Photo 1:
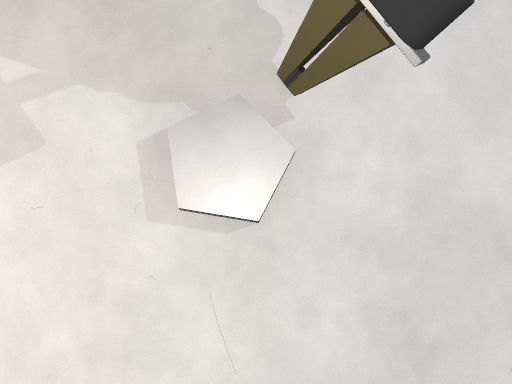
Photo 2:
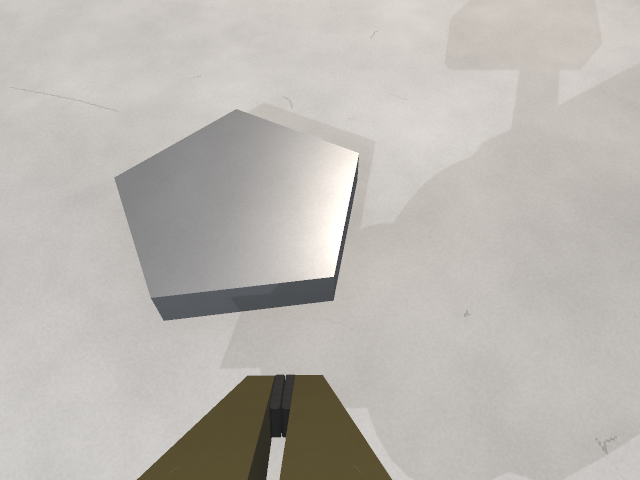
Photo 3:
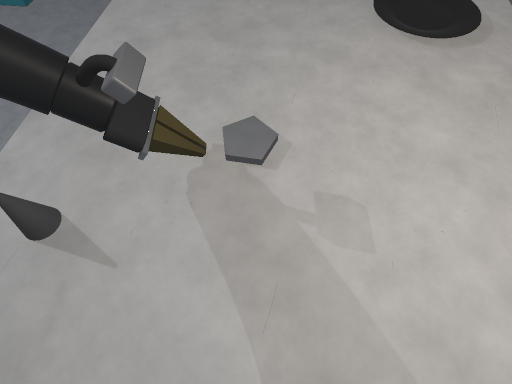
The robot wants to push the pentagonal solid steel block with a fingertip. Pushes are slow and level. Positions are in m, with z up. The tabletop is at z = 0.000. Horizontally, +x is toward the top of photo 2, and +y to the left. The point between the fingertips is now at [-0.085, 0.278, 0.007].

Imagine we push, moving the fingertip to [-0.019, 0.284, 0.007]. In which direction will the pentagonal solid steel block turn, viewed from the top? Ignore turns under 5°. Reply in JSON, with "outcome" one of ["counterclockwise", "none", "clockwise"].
{"outcome": "counterclockwise"}
